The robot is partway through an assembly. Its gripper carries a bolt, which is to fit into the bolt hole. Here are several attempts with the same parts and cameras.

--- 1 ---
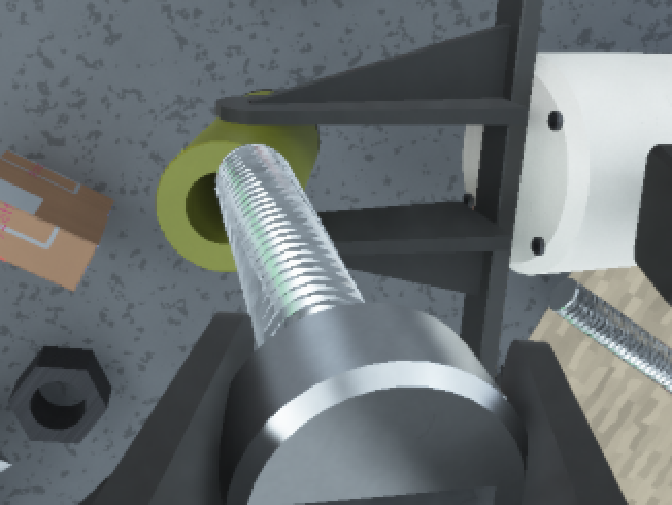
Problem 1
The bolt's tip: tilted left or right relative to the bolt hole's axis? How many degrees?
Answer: left, 17°
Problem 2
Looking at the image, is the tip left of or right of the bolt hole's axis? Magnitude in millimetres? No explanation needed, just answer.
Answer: right, 8.6 mm
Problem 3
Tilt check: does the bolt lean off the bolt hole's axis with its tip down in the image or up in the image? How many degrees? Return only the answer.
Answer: up, 2°
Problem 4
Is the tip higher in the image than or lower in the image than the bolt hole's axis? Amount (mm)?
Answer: higher, 9.7 mm
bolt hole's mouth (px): [222, 208]
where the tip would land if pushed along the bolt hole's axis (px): [260, 167]
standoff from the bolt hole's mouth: 9.1 mm

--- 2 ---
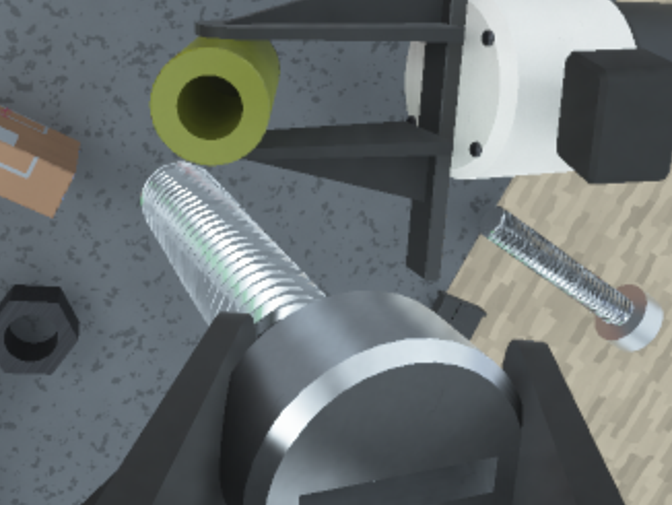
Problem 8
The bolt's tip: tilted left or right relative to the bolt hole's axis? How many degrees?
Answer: left, 21°
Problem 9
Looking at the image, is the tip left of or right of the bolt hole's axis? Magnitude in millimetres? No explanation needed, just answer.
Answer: left, 1.2 mm
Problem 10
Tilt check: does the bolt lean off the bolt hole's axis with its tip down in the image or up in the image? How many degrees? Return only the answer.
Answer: 0°
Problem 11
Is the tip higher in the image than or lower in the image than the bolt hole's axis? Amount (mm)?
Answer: lower, 9.5 mm
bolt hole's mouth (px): [209, 107]
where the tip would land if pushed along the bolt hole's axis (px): [206, 144]
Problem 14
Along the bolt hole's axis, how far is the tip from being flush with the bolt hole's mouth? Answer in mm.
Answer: Can't tell exactly when looking along the axis: roughly 40 to 62 mm. A side view would settle it.

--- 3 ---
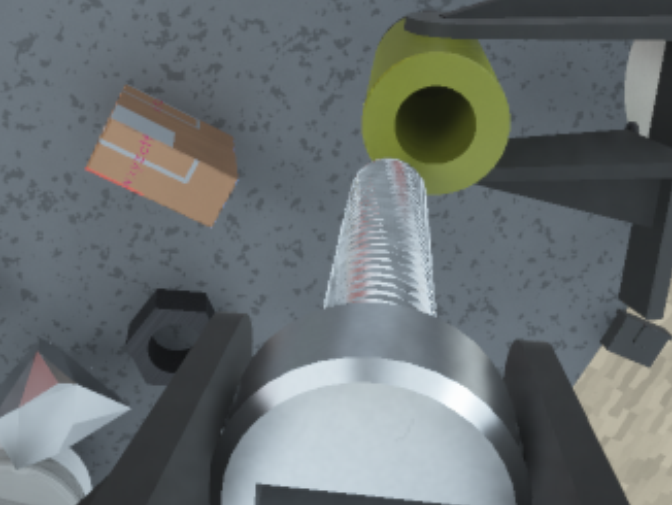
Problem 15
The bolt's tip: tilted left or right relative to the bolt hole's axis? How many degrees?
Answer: 0°
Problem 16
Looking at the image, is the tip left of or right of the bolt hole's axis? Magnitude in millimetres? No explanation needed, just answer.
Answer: left, 9.9 mm
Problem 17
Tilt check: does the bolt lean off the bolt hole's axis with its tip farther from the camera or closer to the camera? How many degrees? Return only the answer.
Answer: farther, 3°
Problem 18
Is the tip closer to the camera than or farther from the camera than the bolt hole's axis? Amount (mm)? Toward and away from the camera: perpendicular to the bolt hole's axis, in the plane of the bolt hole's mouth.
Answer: farther, 13.1 mm
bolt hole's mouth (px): [435, 125]
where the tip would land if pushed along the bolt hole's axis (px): [388, 185]
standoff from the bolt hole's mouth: 4.7 mm

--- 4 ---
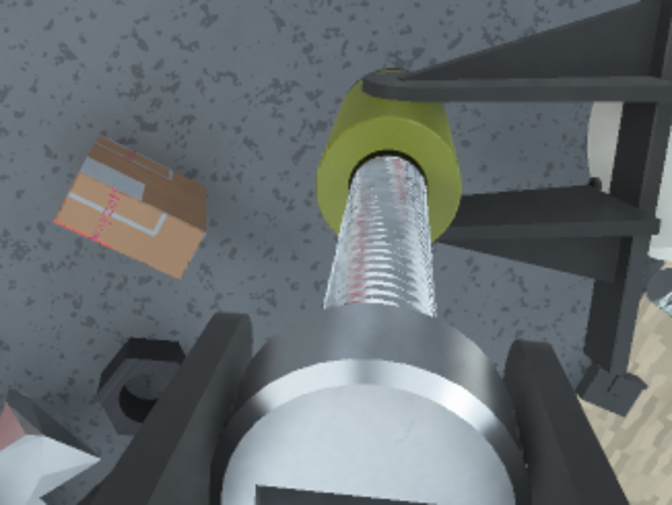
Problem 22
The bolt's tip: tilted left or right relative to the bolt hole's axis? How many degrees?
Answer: 0°
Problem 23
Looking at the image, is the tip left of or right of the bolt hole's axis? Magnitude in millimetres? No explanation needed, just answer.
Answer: 0.0 mm
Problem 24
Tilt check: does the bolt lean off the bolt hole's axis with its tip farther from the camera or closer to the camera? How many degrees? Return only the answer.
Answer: 0°
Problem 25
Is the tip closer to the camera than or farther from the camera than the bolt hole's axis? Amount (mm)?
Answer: 0.0 mm
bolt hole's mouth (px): [387, 188]
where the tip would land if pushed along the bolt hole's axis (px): [387, 188]
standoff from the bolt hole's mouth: 1.8 mm

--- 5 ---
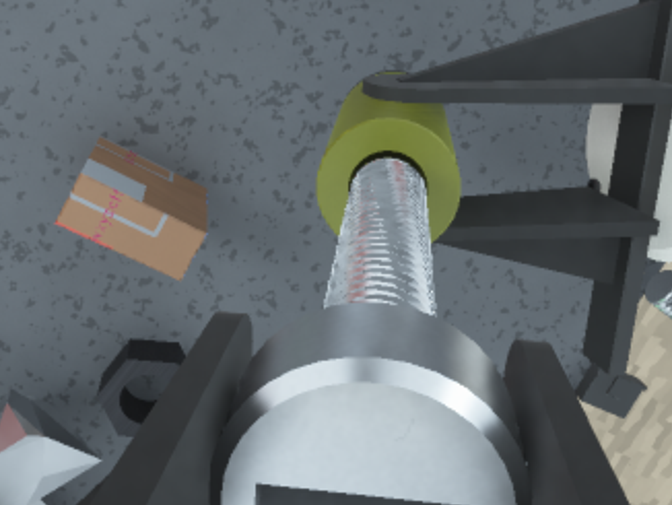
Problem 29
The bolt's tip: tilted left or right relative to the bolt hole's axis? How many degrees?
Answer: 0°
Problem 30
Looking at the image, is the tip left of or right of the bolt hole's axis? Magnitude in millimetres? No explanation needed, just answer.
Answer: 0.0 mm
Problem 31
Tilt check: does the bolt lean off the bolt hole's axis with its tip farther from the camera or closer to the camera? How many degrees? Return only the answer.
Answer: 0°
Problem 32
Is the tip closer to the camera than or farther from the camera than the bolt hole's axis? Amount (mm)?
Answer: 0.0 mm
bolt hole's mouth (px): [387, 189]
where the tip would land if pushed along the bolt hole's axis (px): [387, 189]
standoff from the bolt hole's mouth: 2.8 mm

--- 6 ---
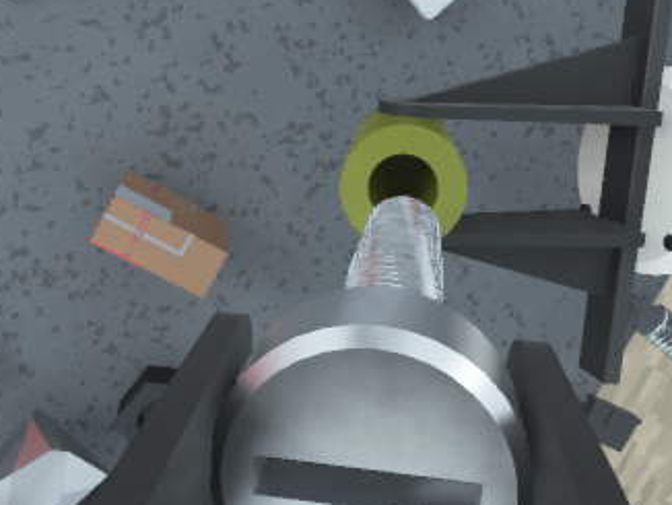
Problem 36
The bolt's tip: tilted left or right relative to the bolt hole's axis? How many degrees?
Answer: right, 2°
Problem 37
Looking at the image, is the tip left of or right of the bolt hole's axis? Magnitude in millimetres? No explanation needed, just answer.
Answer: left, 0.2 mm
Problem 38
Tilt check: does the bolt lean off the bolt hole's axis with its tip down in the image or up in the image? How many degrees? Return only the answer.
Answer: 0°
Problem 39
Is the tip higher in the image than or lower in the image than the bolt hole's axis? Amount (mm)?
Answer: lower, 4.4 mm
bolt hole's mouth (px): [402, 188]
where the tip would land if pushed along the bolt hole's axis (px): [401, 206]
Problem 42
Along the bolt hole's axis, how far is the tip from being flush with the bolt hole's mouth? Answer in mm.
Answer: Can't tell exactly when looking along the axis: roughly 19 to 40 mm. A side view would settle it.

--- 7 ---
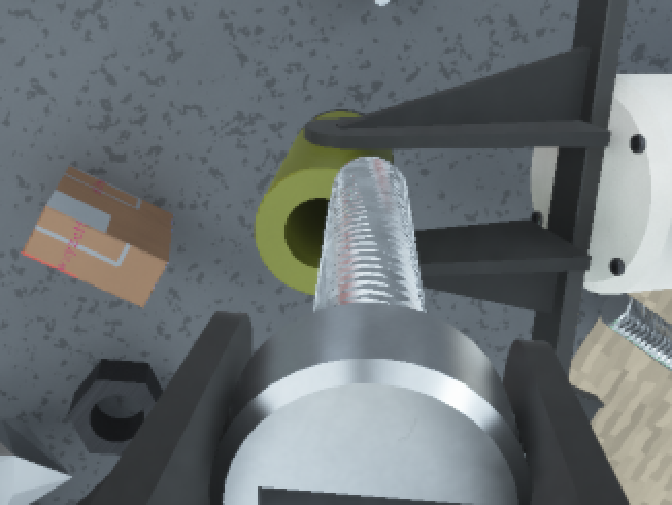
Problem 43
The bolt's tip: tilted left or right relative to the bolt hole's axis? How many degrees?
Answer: left, 2°
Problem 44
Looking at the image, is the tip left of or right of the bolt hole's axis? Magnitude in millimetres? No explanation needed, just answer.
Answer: right, 8.1 mm
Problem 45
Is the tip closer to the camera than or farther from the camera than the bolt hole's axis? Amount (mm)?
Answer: closer, 14.9 mm
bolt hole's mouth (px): [321, 233]
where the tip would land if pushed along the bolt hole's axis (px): [370, 179]
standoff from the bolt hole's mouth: 9.0 mm
